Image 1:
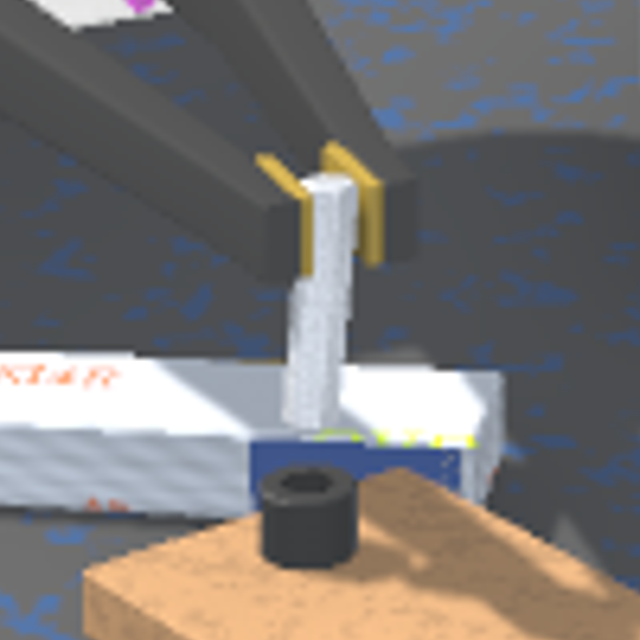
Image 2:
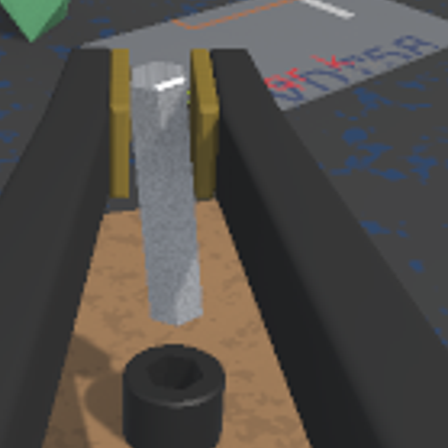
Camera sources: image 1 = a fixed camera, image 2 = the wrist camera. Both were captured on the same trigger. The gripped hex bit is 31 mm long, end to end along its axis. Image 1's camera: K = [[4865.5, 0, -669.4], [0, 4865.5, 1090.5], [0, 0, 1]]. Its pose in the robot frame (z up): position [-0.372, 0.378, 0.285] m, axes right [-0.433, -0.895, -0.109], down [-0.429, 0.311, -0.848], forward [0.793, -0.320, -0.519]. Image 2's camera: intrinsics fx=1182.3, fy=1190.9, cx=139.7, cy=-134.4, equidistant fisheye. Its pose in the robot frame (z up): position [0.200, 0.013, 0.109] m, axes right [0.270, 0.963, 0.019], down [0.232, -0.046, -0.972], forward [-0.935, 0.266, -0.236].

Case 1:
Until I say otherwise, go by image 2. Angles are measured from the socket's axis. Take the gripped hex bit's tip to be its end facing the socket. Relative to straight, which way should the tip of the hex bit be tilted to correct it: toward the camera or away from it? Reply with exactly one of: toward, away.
toward
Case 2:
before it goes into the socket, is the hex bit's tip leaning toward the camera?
no
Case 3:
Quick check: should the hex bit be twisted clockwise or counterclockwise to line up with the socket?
counterclockwise
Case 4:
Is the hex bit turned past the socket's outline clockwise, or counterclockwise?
clockwise
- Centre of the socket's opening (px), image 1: (307, 482)
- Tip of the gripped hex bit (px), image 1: (309, 422)
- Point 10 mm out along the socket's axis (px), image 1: (306, 409)
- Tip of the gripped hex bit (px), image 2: (176, 311)
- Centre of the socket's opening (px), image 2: (174, 372)
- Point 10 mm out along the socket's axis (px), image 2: (177, 304)
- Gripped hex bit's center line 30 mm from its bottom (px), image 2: (156, 81)
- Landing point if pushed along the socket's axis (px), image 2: (174, 367)
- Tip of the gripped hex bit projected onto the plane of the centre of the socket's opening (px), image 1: (310, 485)
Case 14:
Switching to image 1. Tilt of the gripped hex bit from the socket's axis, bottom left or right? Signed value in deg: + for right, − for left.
-5
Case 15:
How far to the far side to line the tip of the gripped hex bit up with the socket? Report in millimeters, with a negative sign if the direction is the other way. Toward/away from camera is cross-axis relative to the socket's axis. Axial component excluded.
+0.8
